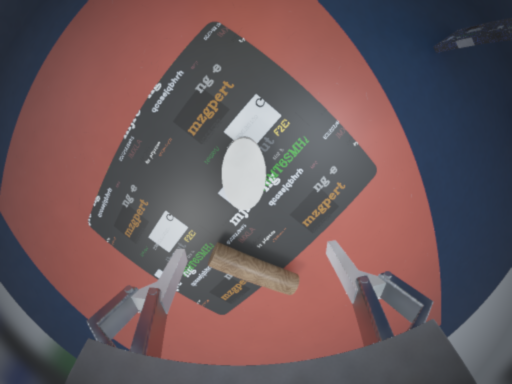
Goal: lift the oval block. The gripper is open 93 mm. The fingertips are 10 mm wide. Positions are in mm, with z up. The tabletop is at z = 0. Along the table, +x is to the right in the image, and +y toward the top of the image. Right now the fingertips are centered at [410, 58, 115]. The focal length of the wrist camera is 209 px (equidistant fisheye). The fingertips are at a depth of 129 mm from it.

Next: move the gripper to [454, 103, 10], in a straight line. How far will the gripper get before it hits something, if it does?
About 99 mm

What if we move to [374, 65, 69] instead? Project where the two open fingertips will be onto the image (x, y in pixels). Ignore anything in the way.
[159, 215] and [266, 211]

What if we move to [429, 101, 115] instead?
[207, 193] and [363, 185]

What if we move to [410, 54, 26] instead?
[209, 207] and [298, 203]

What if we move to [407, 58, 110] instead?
[182, 251] and [319, 244]

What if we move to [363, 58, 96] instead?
[137, 237] and [254, 235]

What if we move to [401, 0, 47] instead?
[202, 261] and [289, 257]

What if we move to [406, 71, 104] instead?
[181, 230] and [318, 223]

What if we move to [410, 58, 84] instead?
[196, 232] and [314, 226]
